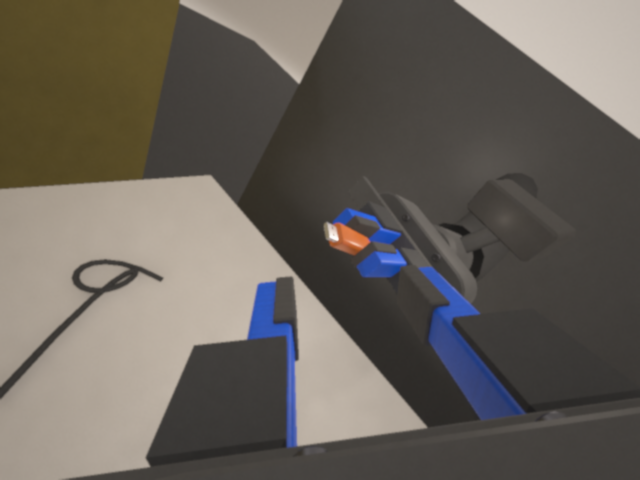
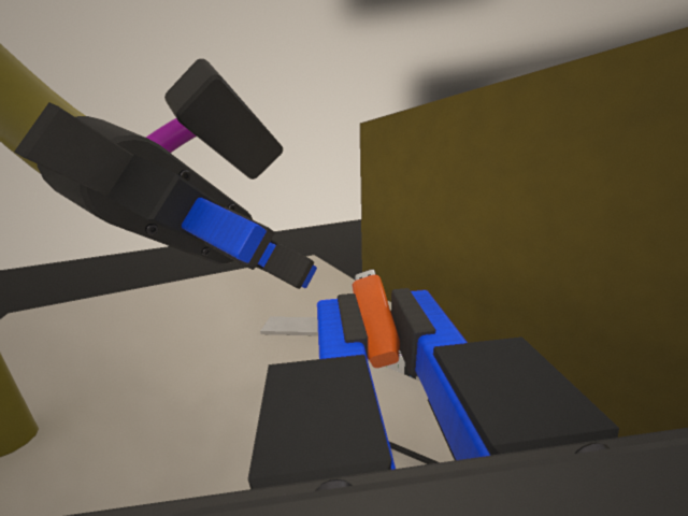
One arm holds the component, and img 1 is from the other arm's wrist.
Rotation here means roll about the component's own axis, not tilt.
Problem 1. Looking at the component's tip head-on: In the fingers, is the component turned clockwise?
yes

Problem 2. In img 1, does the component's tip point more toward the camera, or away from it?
toward

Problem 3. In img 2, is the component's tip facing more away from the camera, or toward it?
away
